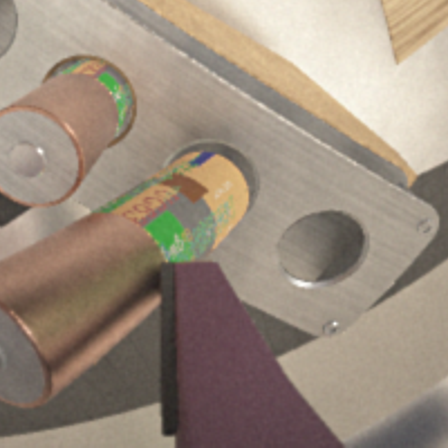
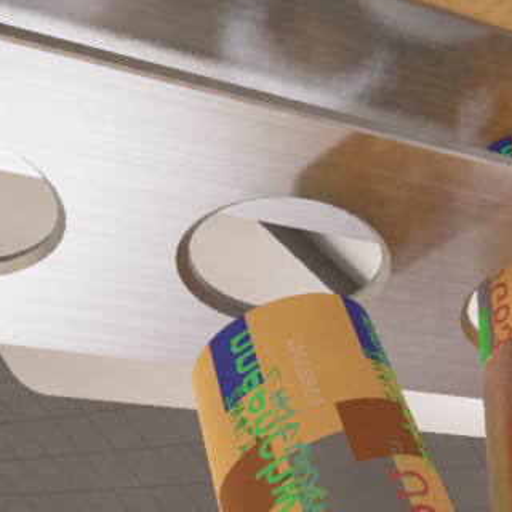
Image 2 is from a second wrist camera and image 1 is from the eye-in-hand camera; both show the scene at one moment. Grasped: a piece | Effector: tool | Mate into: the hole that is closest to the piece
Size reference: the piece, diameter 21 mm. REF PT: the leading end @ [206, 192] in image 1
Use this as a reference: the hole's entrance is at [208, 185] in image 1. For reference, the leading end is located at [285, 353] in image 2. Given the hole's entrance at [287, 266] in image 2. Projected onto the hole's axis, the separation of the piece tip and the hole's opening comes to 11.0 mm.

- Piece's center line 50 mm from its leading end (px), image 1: [78, 291]
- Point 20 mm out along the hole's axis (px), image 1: [204, 221]
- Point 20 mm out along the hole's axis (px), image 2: [264, 407]
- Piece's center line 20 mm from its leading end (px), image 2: [333, 495]
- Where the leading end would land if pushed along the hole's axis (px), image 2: [296, 281]
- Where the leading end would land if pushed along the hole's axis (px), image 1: [208, 174]

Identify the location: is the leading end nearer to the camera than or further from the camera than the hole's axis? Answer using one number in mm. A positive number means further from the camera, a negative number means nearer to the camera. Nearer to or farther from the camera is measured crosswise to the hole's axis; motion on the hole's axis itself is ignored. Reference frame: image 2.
+3

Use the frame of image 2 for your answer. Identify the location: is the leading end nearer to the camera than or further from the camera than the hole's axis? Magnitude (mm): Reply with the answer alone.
Further, 3 mm

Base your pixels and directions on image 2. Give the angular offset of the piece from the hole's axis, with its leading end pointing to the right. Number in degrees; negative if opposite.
-20
